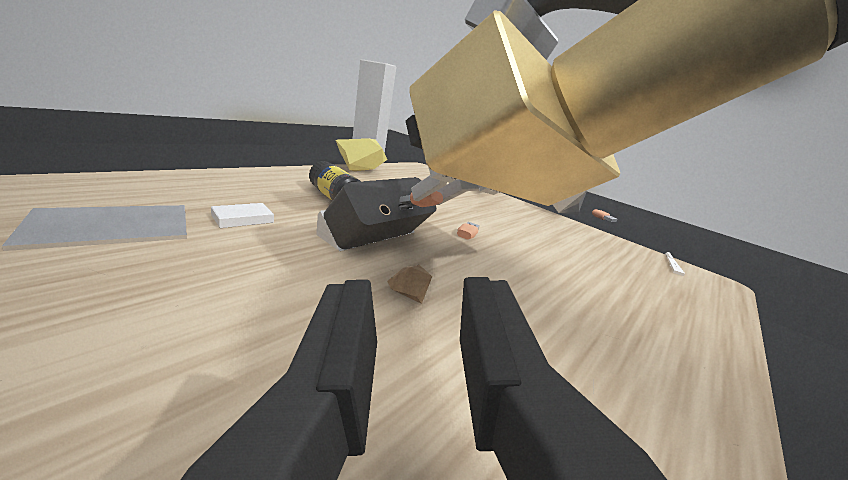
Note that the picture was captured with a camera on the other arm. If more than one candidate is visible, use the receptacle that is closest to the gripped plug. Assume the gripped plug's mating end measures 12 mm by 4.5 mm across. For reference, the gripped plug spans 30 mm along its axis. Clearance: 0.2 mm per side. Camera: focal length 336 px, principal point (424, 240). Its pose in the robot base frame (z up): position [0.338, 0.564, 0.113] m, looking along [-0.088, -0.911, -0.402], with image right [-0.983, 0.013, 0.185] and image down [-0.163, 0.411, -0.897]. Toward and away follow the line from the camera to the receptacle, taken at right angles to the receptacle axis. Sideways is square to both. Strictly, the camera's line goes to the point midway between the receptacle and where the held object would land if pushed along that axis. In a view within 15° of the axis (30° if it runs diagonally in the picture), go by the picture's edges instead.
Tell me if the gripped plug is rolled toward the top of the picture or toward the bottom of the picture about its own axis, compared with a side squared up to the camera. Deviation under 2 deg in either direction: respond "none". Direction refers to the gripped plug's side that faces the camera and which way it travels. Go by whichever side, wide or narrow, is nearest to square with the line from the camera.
up

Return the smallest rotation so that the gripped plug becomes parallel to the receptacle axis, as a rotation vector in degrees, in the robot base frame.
[16, 20, -1]

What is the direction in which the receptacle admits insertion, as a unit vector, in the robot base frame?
[0.44, -0.41, -0.80]

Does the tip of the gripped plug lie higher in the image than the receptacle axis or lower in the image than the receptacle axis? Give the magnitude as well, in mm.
2 mm higher

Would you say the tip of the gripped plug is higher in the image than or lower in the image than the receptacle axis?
higher

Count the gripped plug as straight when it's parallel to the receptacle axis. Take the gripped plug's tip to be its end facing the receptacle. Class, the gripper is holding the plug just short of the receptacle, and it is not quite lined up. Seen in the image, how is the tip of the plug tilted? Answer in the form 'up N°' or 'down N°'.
up 25°

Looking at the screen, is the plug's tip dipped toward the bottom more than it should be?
No

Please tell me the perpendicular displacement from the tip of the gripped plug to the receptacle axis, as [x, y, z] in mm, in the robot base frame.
[-1.7, 1.3, -1.6]

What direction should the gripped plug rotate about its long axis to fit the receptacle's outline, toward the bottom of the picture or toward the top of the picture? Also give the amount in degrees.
21 deg down

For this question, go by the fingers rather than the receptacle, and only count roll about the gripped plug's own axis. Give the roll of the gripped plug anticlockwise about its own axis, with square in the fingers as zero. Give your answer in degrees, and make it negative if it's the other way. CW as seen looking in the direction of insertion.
-8

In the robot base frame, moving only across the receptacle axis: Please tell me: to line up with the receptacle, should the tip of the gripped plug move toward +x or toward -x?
-x

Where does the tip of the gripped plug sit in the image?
(405, 201)

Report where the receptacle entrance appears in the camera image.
(405, 206)

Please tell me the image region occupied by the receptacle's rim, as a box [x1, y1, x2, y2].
[398, 202, 412, 210]

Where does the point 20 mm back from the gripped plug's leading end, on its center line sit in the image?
(425, 198)

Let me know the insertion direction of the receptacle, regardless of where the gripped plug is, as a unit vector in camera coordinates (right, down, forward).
[-0.59, 0.47, 0.66]

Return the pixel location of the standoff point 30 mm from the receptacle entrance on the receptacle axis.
(429, 182)

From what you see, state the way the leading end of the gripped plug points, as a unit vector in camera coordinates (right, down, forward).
[-0.76, 0.05, 0.65]

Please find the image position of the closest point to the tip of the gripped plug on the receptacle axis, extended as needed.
(407, 204)

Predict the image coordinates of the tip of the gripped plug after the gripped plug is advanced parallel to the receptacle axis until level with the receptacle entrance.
(403, 203)
